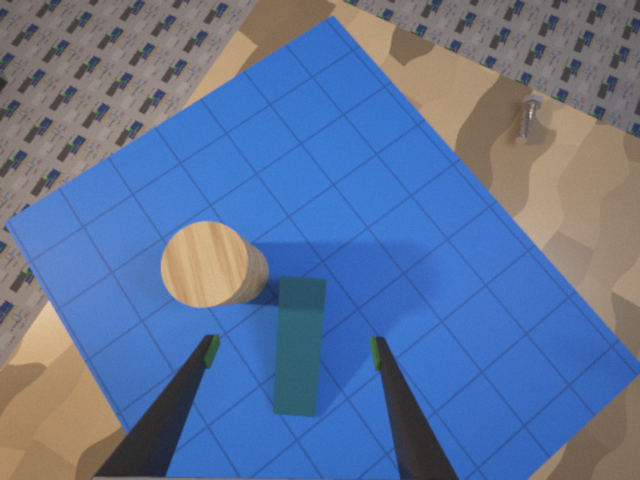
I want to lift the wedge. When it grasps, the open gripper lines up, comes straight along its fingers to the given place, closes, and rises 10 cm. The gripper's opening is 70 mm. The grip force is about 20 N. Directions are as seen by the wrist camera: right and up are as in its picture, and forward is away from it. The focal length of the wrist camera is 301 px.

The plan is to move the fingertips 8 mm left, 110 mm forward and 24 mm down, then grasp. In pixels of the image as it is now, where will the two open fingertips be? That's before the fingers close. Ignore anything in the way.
(254, 323) and (338, 324)

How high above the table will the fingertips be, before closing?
11 mm

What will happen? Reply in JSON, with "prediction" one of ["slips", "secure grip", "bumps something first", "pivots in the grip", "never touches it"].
{"prediction": "secure grip"}

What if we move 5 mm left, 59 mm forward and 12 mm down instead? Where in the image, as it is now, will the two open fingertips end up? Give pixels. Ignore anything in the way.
(242, 327) and (348, 329)

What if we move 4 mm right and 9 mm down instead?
(227, 358) and (378, 360)

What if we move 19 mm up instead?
(220, 298) and (370, 300)
